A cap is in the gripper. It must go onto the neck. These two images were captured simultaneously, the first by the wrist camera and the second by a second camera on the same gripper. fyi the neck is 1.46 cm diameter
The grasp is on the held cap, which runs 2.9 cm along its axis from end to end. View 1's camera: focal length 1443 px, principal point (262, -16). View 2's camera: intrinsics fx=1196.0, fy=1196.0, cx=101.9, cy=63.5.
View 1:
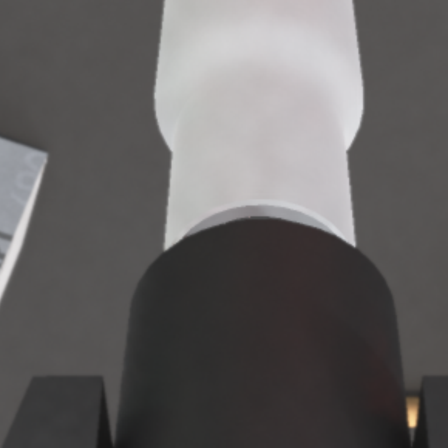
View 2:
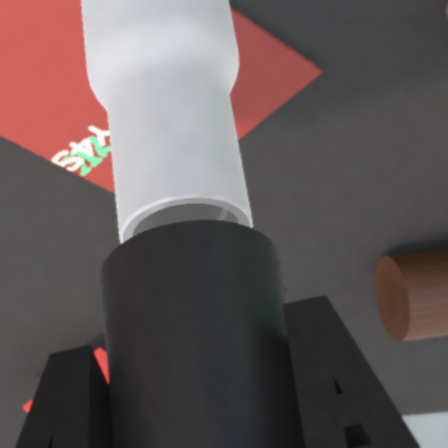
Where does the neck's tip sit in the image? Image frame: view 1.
(260, 280)

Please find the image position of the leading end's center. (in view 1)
(262, 321)

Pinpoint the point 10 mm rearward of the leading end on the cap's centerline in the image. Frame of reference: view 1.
(262, 427)

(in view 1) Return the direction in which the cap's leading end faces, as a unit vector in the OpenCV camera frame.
[0.00, -0.49, 0.87]

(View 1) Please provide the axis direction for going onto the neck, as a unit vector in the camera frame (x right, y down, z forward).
[-0.01, -0.48, 0.88]

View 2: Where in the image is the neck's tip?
(186, 234)

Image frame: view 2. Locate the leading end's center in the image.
(189, 268)

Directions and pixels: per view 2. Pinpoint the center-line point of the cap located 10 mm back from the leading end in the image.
(201, 353)

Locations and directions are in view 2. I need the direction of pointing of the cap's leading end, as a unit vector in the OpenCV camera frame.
[-0.08, -0.75, 0.65]

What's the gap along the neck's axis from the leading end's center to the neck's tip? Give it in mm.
4 mm

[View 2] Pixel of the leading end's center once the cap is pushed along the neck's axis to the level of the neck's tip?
(184, 233)

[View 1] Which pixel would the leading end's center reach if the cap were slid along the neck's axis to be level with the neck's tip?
(262, 282)

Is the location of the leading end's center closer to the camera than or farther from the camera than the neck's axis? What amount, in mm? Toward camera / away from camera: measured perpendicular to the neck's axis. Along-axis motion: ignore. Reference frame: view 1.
0 mm
